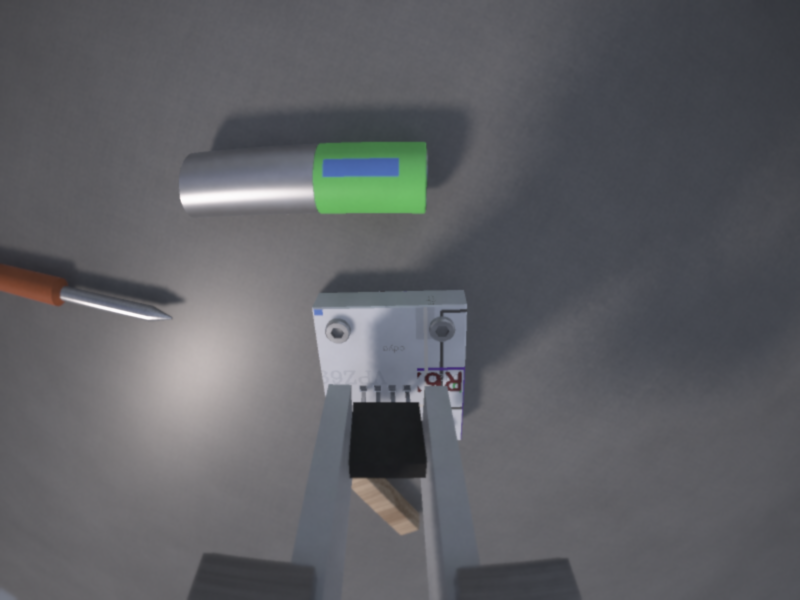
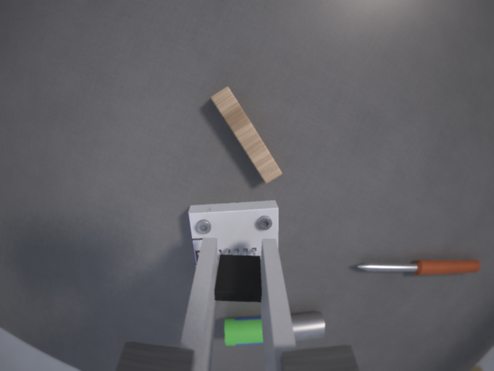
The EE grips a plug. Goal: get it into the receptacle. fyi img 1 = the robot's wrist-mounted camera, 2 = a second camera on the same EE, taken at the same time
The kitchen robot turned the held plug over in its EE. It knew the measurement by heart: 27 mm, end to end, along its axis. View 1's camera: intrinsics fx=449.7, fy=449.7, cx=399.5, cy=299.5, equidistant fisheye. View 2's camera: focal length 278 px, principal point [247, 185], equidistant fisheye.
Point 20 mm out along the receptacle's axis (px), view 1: [378, 445]
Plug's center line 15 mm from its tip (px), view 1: [386, 432]
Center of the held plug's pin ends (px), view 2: [240, 249]
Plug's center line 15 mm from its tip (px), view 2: [239, 273]
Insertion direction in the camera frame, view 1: [0.04, -0.43, 0.90]
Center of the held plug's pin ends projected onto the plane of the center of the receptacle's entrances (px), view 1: [385, 391]

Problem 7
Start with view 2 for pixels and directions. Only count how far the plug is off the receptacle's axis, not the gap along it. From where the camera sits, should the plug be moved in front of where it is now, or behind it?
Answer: behind

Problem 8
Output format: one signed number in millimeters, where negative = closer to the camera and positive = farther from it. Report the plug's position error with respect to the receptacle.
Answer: -1
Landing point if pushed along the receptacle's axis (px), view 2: [240, 248]
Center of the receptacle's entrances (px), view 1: [384, 388]
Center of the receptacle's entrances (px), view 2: [241, 250]

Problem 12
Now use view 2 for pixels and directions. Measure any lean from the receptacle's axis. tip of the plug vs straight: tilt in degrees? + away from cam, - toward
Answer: -2°

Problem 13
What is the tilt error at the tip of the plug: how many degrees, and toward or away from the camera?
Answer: 2° toward the camera

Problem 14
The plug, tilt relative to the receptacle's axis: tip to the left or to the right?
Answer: Right

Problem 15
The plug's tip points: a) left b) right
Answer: b

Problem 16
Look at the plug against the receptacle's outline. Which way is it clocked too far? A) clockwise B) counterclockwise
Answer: A

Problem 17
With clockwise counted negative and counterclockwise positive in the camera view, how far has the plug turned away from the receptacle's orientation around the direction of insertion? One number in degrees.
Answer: -4°
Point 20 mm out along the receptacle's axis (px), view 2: [243, 281]
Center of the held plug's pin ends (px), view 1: [385, 393]

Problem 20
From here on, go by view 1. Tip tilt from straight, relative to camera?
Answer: 3° away from the camera.

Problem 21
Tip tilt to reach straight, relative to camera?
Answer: 3° toward the camera.
